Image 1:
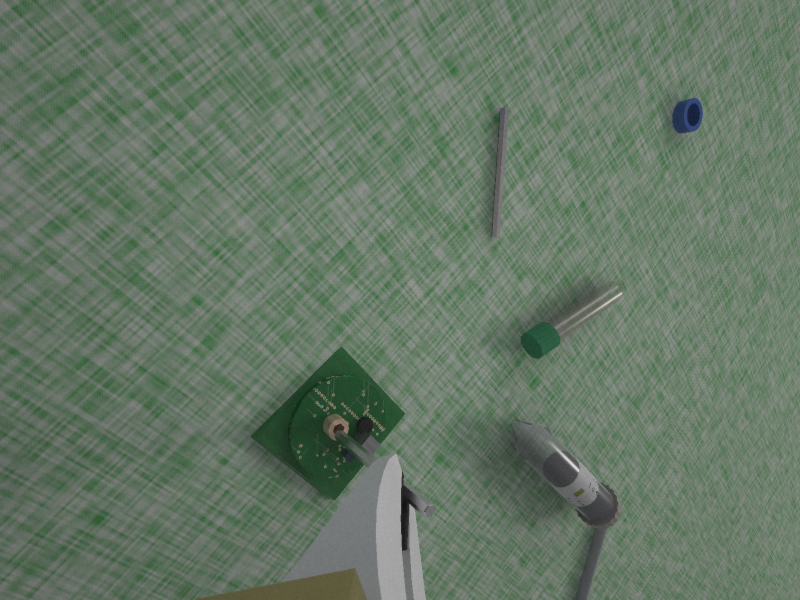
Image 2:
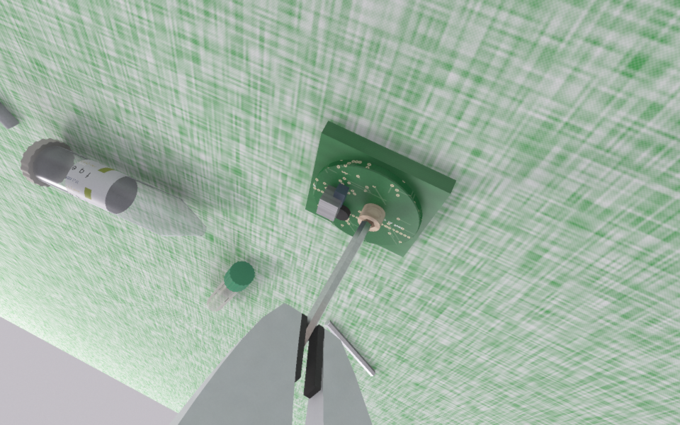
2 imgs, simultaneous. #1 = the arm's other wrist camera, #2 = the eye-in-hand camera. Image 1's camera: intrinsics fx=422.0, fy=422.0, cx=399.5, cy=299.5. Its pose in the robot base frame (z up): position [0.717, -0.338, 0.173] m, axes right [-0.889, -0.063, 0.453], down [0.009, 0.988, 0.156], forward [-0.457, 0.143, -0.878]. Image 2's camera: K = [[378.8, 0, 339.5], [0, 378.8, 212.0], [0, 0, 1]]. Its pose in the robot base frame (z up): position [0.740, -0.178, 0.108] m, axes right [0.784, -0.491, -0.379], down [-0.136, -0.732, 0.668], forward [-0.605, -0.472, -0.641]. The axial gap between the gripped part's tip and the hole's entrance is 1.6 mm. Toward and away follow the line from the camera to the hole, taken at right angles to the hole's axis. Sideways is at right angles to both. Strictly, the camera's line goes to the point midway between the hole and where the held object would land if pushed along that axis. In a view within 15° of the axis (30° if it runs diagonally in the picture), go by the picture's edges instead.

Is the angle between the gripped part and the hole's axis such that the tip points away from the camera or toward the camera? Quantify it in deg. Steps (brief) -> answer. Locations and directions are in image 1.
If it were straight, the gripped part would be seen about 32° from end-on
It's seen about 35° from end-on
Its tail end leans 35 - 32 = 3° away from the camera, so its tip points toward the camera
Answer: 3° toward
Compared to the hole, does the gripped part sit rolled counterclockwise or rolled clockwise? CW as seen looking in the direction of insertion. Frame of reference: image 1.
clockwise
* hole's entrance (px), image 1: (338, 429)
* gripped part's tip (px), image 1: (338, 434)
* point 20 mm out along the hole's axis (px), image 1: (359, 448)
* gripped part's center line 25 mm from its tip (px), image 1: (368, 459)
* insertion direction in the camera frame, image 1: [-0.52, -0.09, 0.85]
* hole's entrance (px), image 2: (368, 223)
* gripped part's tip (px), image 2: (366, 224)
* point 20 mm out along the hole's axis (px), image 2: (348, 264)
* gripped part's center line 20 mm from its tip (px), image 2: (343, 265)
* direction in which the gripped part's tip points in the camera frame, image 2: [0.45, -0.71, 0.54]
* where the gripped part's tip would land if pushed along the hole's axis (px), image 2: (368, 220)
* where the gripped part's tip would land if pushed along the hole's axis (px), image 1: (337, 433)
